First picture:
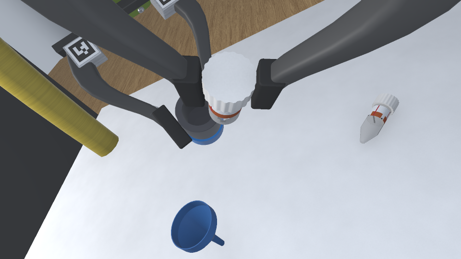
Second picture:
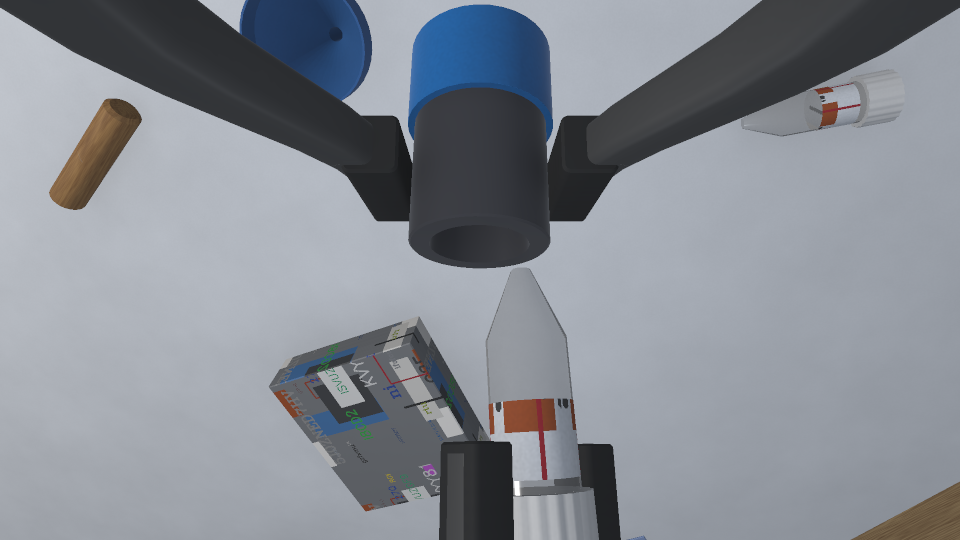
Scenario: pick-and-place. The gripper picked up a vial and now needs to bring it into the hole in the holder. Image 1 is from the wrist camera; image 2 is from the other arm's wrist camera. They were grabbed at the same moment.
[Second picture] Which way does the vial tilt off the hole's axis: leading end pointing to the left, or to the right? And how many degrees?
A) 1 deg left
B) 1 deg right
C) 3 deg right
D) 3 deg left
D
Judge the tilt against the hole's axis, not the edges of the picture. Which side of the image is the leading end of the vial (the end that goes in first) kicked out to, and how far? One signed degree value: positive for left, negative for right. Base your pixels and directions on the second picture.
3°
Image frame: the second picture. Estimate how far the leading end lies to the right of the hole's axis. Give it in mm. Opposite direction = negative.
8.7
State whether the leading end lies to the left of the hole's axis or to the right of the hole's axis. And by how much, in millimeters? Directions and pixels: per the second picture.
Right, 8.7 mm
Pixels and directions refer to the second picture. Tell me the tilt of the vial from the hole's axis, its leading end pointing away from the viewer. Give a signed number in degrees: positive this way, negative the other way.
-1
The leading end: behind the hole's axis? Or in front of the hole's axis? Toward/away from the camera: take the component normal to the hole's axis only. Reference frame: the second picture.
Behind
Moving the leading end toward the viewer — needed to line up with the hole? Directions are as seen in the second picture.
Yes
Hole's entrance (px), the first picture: [197, 109]
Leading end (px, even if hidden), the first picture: [223, 117]
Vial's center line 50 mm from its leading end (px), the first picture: [228, 85]
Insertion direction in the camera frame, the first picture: [-0.02, 0.20, 0.98]
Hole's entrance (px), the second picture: [479, 245]
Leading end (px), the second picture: [520, 270]
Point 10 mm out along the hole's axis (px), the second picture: [478, 293]
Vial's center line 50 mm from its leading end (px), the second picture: [539, 512]
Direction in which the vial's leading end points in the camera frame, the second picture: [-0.05, -0.95, 0.32]
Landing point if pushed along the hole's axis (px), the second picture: [520, 268]
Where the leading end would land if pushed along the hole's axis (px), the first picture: [223, 117]
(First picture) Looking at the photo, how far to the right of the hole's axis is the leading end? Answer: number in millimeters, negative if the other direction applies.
14.4
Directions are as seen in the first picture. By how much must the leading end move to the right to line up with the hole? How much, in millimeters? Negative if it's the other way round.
-14.4
